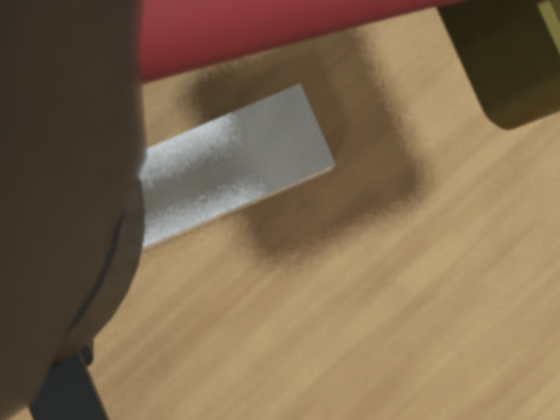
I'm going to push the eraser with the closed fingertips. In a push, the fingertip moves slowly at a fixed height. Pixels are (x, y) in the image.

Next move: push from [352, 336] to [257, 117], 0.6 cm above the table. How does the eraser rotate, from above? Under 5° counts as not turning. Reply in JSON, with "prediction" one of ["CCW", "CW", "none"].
{"prediction": "CCW"}

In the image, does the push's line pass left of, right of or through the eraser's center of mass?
Right of it

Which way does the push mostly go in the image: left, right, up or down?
up
